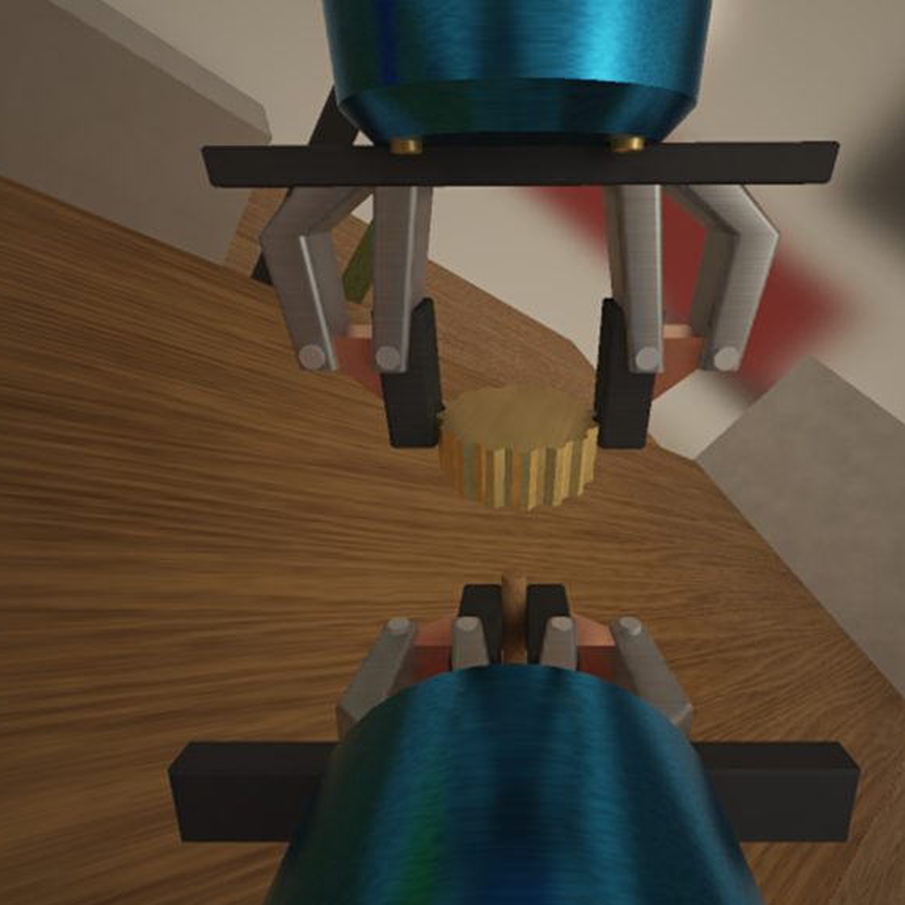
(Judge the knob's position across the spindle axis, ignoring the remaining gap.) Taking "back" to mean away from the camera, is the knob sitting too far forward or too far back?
too far back
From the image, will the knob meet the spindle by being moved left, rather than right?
Yes
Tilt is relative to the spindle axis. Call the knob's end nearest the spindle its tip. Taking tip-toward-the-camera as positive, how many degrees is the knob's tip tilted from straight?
-14.5 degrees
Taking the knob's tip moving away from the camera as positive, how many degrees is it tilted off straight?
14.5°
